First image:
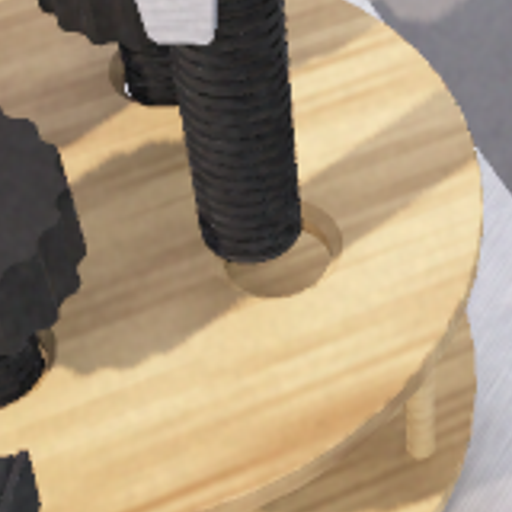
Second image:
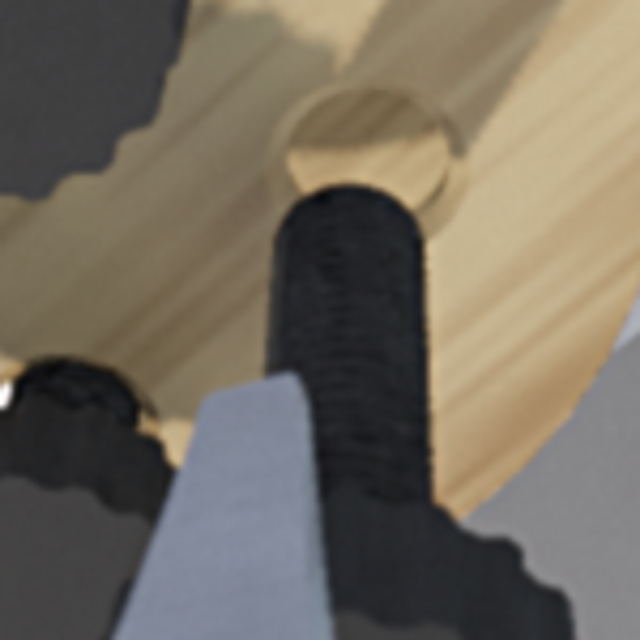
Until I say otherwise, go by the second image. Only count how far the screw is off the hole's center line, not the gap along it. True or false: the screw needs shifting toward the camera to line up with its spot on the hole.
True
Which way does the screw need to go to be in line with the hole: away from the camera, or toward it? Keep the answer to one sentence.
It needs to go toward the camera.
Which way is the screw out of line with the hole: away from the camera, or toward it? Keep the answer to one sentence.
It is out of line away from the camera.
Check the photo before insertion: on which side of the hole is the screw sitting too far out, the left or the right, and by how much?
The left, 1.5 mm
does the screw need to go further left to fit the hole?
no
